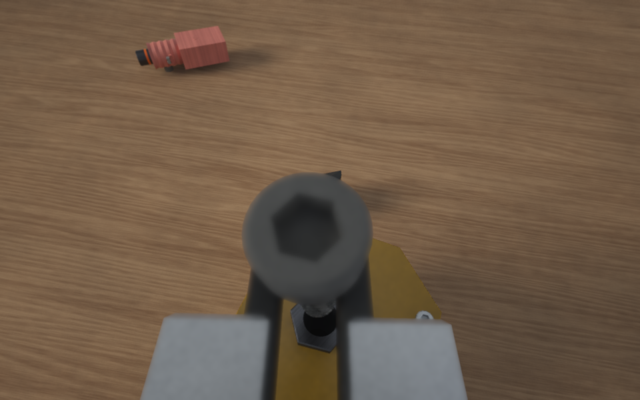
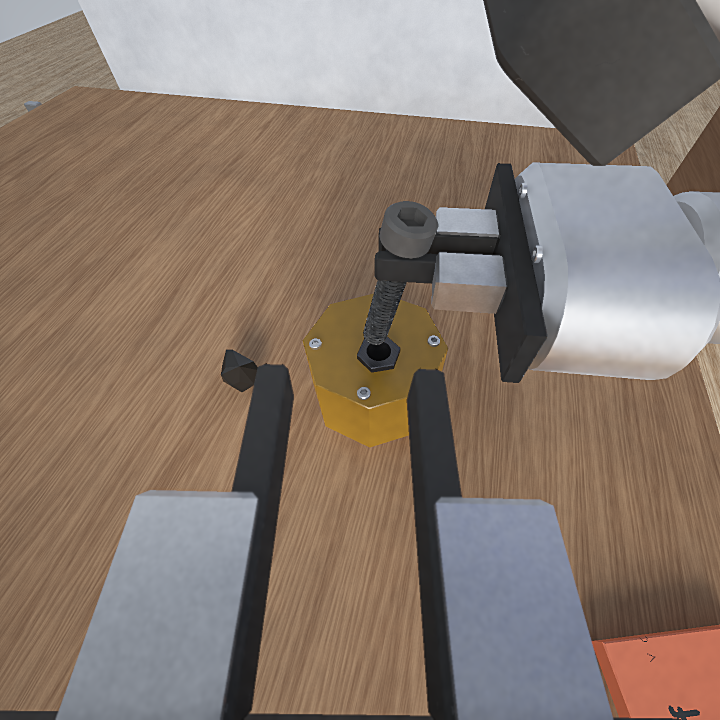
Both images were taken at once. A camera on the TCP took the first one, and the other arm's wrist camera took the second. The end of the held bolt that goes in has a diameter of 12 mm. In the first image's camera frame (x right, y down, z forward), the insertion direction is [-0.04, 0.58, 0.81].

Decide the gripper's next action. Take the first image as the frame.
Tilt the held bolt's rear end 11° away from the camera, pivoting on its lower end. Move the held bolt 2 mm right and 2 mm towards the camera. Then slide it straight in.
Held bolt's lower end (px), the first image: (317, 299)
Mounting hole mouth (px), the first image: (320, 317)
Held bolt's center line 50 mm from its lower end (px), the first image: (312, 261)
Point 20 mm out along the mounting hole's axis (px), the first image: (323, 300)
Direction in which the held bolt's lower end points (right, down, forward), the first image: [0.02, 0.43, 0.90]
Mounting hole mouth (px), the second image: (378, 350)
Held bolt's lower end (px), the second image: (374, 335)
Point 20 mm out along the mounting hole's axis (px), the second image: (379, 326)
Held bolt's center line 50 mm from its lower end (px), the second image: (398, 260)
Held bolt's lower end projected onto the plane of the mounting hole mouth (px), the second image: (374, 352)
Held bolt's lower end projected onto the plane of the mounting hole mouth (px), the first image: (316, 312)

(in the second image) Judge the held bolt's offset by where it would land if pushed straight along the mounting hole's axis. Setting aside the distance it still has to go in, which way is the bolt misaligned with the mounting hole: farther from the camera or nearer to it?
Nearer

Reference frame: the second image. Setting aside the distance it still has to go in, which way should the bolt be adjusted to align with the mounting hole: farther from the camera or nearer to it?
Farther

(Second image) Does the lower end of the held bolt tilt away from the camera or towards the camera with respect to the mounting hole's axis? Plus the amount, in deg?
Away, 4°

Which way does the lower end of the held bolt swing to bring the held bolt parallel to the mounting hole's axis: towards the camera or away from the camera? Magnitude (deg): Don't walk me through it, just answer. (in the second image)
Towards, 4°

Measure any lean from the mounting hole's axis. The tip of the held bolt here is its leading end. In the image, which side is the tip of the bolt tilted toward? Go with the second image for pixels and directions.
Left
